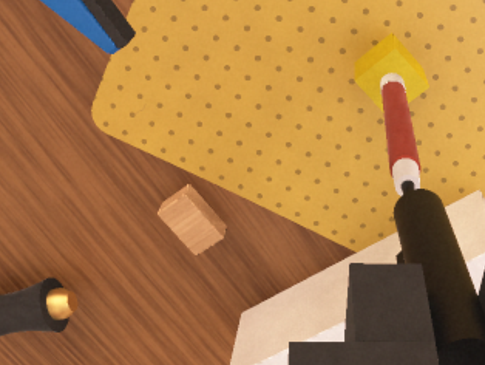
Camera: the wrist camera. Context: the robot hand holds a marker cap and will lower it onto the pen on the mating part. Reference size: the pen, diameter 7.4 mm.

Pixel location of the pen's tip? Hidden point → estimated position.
(409, 197)

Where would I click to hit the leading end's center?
(418, 211)

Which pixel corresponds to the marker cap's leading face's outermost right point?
(443, 206)

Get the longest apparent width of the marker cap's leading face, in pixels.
51 px

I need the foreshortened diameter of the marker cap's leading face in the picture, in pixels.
45 px

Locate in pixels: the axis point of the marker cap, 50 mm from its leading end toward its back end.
(457, 338)

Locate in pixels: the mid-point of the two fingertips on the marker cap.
(444, 297)

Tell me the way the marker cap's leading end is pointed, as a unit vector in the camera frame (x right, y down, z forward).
[0.00, -0.59, 0.80]

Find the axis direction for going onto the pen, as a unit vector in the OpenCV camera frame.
[0.07, -0.61, 0.79]

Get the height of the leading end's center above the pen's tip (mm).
7.4 mm

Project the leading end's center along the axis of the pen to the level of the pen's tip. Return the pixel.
(416, 197)

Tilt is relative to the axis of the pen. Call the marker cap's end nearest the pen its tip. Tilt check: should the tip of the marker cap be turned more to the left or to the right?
right

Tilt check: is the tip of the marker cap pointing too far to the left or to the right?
left

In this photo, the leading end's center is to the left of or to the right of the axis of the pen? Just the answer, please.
right

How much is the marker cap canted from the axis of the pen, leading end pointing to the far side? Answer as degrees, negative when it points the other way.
0
